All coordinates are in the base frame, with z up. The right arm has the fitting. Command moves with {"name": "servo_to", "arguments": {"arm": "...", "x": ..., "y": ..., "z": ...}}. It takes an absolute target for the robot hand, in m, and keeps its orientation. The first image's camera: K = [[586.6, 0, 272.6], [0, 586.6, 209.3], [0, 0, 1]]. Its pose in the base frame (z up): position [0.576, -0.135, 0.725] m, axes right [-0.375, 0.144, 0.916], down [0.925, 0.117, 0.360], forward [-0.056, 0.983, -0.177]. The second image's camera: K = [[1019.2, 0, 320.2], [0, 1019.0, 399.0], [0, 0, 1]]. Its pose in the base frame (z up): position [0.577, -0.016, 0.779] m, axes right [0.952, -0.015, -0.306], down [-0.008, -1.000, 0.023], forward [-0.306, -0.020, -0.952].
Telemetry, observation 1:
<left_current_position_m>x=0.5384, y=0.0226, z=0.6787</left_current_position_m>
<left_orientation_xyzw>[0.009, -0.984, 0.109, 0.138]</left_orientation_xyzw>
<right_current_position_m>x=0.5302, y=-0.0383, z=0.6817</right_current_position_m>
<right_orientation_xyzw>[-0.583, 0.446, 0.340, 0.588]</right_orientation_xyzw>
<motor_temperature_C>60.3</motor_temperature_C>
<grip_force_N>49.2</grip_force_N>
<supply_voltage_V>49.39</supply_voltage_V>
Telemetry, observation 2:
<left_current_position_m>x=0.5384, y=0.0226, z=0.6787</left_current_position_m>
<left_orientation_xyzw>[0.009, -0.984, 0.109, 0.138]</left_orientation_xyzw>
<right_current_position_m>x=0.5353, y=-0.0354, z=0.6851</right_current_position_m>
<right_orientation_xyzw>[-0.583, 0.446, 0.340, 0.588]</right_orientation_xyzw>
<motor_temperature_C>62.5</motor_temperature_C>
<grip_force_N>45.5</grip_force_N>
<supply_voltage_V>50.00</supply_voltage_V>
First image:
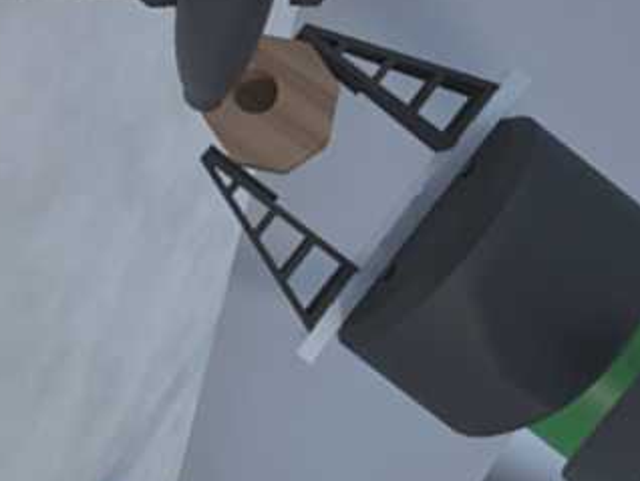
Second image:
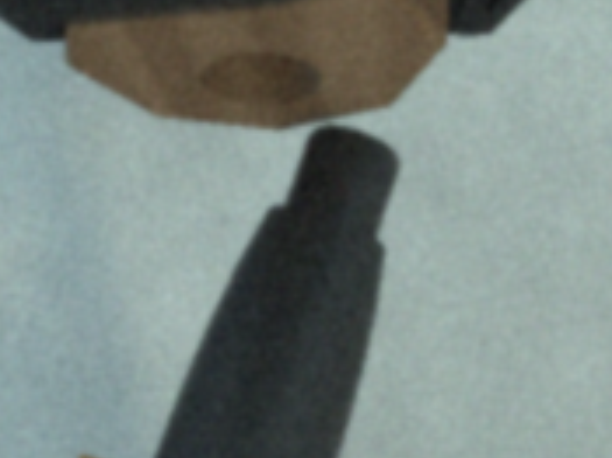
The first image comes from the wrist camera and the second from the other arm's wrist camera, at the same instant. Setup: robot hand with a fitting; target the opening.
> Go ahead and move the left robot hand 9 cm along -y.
{"name": "servo_to", "arguments": {"arm": "left", "x": 0.5384, "y": -0.0674, "z": 0.6787}}

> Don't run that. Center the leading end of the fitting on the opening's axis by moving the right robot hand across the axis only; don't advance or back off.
{"name": "servo_to", "arguments": {"arm": "right", "x": 0.5288, "y": -0.0339, "z": 0.6967}}
